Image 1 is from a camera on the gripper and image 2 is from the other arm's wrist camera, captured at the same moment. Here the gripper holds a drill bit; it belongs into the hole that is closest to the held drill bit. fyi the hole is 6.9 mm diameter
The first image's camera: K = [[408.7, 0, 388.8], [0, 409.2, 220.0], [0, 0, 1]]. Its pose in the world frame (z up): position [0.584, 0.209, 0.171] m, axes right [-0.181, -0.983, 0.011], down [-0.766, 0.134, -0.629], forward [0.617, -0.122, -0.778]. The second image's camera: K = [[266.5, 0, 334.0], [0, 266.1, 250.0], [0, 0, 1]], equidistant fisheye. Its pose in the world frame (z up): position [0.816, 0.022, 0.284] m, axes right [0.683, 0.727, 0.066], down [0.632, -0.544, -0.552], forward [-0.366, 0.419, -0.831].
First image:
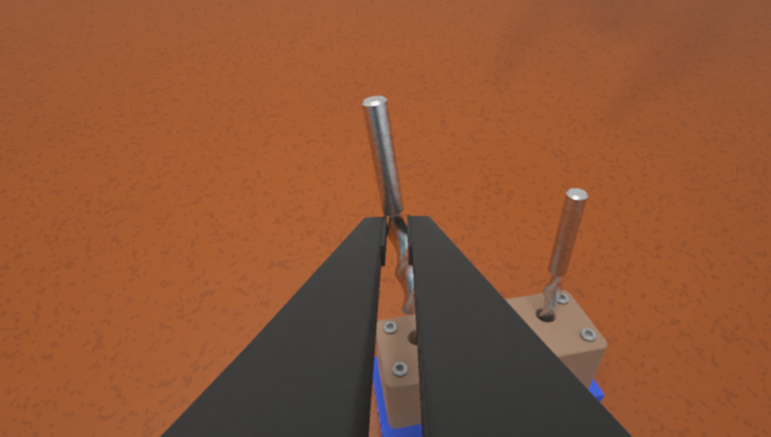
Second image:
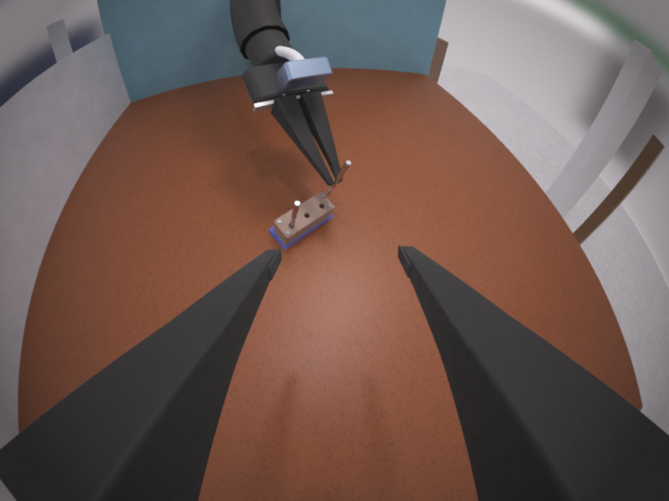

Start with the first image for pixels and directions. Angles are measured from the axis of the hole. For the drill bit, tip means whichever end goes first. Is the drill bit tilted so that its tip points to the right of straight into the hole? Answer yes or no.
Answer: yes
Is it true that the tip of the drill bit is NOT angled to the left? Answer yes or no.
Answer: yes
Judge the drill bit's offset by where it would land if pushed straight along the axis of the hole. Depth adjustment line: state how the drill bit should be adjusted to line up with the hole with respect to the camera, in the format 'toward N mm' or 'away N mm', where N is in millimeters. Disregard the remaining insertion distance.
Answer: away 2.8 mm
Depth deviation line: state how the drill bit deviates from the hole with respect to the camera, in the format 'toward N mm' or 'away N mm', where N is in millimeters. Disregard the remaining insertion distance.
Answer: toward 2.8 mm
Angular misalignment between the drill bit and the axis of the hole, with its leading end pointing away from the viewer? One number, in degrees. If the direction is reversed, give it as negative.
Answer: -2
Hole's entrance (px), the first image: (417, 336)
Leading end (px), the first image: (411, 311)
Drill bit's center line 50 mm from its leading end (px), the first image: (387, 179)
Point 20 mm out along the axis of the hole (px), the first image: (417, 297)
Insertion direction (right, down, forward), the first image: [0.04, 0.82, 0.57]
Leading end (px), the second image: (325, 197)
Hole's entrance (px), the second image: (322, 206)
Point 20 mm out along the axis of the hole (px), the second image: (325, 198)
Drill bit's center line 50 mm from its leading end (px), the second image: (340, 174)
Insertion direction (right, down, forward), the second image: [-0.25, 0.35, 0.90]
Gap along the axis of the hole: 16.5 mm
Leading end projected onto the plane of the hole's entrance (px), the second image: (322, 203)
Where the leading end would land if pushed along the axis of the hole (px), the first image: (411, 343)
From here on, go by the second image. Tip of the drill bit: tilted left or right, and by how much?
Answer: Left by 6°
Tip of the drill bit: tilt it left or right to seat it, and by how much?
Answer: Right by 6°
